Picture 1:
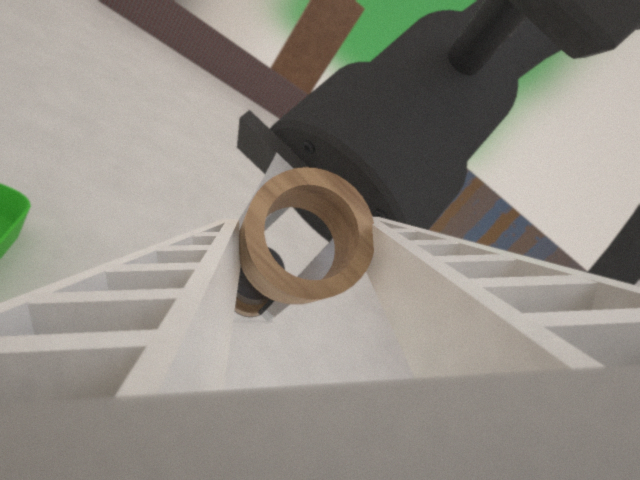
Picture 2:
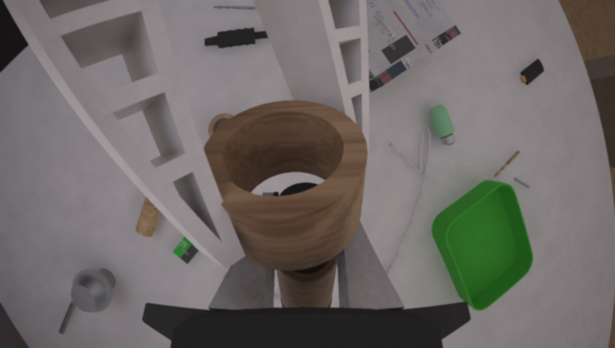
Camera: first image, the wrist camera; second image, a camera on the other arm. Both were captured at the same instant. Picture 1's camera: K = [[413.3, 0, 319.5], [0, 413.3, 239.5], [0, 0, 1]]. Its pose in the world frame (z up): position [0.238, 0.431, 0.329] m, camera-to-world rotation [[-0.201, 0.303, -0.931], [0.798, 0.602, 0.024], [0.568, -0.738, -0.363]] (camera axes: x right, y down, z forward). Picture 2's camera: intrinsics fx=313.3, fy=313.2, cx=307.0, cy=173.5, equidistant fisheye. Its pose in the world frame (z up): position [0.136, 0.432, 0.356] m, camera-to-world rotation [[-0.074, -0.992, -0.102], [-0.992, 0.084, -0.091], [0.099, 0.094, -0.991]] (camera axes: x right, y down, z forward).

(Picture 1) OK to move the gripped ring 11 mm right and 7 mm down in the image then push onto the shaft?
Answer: Not yet. That move goes the wrong way. Tilt the gripped ring's back end 5° left, pivoting on its leading end. Shift the gripped ring 11 mm left and 7 mm down in the image. Then push it straight on.
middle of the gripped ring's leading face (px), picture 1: (295, 247)
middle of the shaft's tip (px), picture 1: (257, 271)
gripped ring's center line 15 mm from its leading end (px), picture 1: (307, 236)
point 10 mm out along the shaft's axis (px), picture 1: (258, 267)
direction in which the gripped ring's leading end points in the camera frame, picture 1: [-0.28, 0.21, 0.94]
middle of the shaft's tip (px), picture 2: (306, 203)
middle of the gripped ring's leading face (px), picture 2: (291, 208)
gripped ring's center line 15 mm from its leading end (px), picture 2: (285, 169)
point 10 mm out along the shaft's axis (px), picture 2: (305, 180)
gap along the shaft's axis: 12 mm
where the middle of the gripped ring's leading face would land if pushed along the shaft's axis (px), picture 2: (293, 234)
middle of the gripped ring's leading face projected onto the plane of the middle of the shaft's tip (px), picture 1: (290, 253)
